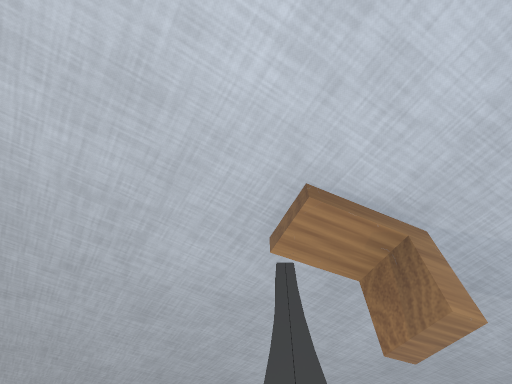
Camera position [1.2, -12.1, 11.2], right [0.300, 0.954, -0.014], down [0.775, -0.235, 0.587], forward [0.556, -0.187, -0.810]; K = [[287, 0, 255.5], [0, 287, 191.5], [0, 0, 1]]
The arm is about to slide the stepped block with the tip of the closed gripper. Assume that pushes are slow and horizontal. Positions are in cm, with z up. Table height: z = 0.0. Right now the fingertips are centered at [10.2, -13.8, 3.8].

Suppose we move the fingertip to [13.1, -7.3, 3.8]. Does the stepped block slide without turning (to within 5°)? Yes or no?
No

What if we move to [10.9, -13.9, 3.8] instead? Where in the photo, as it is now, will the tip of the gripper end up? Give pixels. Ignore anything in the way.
[287, 281]

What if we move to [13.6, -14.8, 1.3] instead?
[279, 274]

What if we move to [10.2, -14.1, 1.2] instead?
[275, 225]

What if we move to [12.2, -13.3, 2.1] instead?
[303, 265]

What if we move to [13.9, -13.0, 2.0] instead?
[315, 284]

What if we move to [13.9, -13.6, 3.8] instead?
[307, 318]
